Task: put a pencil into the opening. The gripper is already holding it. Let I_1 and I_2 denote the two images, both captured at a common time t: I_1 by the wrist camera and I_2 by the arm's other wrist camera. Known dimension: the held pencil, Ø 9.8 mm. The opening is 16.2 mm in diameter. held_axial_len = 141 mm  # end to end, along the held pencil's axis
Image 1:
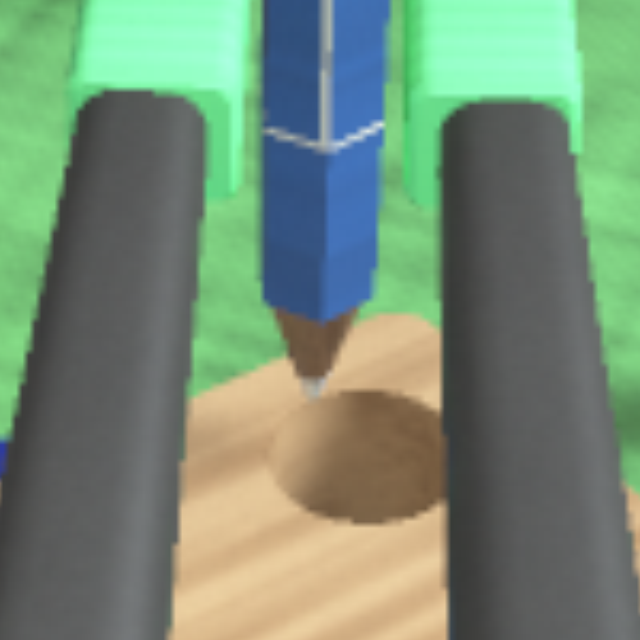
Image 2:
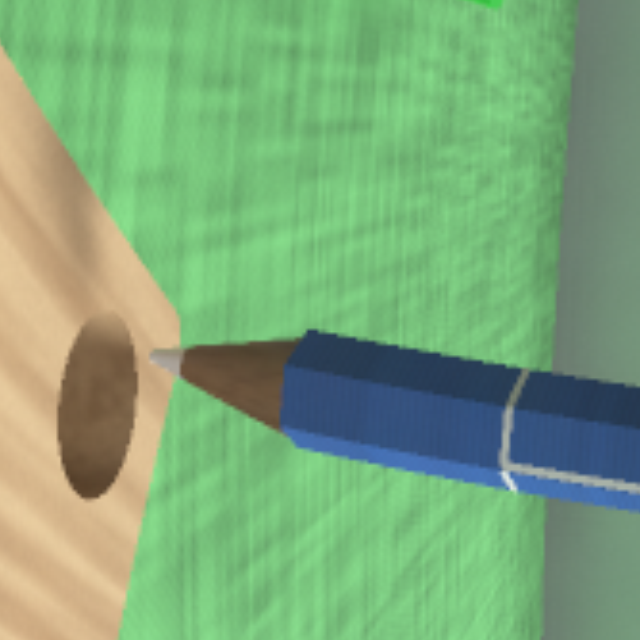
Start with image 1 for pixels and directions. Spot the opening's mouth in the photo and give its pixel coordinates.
(366, 455)
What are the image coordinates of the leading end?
(311, 396)
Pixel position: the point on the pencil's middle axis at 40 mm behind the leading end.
(323, 22)
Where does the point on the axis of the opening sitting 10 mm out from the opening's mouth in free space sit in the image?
(370, 365)
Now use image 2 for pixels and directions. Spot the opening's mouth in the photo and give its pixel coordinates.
(99, 404)
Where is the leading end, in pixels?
(152, 355)
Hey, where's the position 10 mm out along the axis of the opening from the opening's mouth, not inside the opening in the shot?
(207, 423)
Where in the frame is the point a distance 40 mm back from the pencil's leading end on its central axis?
(619, 446)
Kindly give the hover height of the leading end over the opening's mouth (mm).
4.7 mm
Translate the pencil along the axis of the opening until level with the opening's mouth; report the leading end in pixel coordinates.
(101, 346)
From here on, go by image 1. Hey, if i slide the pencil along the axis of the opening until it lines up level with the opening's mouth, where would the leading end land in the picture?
(311, 438)
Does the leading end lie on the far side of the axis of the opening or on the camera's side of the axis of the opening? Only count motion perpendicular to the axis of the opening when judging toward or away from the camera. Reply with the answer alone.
far side
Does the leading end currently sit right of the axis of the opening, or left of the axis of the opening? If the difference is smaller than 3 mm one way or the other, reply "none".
left
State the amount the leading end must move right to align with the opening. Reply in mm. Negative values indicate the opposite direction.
+4.5
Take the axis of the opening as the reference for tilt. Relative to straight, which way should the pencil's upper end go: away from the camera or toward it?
Its upper end should go away from the camera.
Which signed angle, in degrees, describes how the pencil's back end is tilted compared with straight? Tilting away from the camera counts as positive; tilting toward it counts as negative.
-6°
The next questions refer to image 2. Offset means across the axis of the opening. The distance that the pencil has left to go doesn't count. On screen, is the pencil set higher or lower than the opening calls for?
higher
